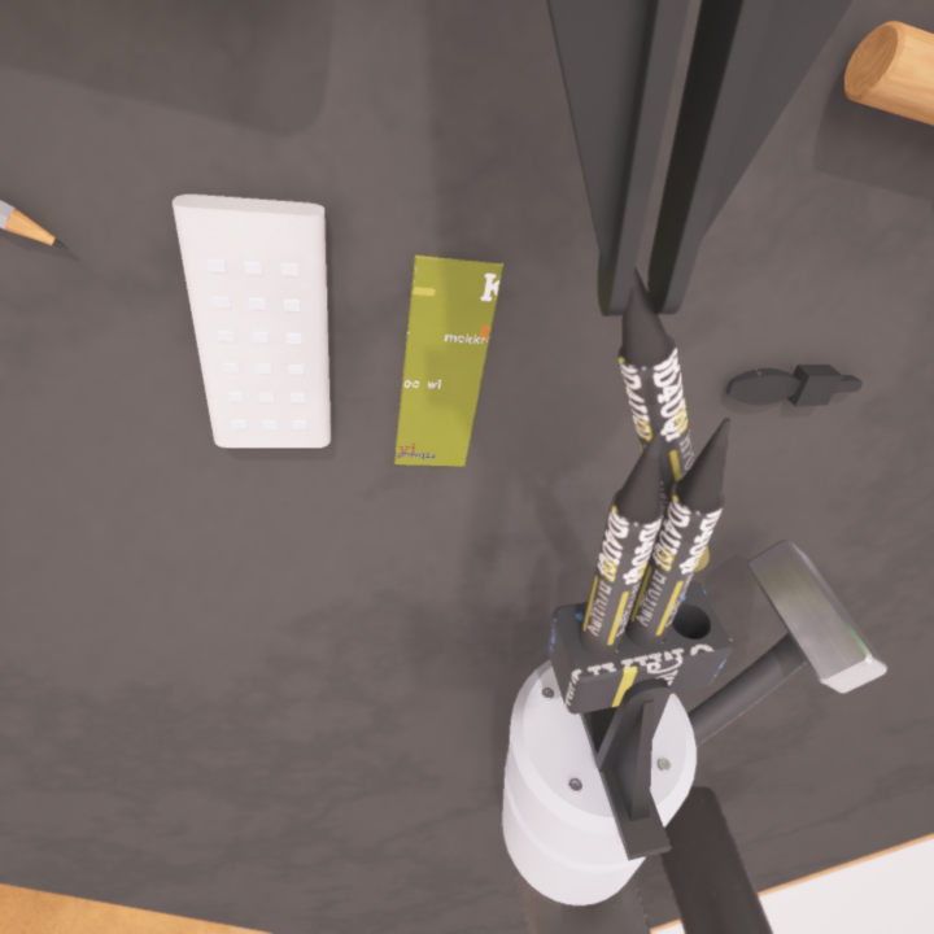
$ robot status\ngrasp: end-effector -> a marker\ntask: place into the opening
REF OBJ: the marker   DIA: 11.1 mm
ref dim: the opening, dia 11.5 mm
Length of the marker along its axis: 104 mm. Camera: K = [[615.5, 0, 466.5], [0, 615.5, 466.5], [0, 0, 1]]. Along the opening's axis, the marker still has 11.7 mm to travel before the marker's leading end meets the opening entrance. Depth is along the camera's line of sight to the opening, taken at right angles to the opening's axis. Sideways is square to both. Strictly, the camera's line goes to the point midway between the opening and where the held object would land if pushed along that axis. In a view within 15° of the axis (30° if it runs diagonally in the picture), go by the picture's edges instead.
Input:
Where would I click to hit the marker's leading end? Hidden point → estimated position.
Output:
(689, 557)

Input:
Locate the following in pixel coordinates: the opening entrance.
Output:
(690, 621)

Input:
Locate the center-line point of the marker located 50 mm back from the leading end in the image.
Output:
(667, 451)

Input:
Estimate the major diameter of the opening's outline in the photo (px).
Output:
43 px

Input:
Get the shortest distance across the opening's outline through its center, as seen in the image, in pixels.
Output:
33 px

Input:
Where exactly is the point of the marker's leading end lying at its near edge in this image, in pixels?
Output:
(684, 570)

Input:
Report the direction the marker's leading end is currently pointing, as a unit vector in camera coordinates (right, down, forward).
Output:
[0.36, 0.61, 0.71]

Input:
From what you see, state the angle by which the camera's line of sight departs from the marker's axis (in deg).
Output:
30°

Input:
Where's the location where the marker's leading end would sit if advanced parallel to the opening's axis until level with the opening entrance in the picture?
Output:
(680, 579)

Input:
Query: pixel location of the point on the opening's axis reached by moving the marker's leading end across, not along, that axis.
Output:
(700, 600)

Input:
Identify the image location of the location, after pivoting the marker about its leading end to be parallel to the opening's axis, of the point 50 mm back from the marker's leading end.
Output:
(741, 434)

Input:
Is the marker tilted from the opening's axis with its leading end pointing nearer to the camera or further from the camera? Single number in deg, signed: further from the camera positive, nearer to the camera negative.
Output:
+13

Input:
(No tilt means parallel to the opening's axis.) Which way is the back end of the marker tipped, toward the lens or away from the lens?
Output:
Toward the lens

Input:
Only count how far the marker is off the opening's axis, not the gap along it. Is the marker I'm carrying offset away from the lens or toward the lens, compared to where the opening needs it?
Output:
It's offset away from the lens.

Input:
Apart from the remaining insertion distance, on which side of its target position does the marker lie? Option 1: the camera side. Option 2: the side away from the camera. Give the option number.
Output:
2
